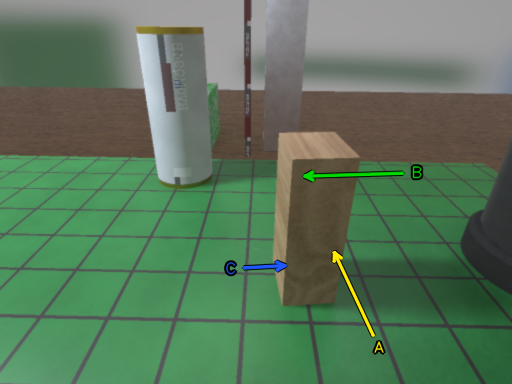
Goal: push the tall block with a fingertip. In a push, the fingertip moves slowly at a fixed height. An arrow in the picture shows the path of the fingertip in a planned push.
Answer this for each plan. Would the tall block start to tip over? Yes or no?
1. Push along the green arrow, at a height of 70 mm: Yes
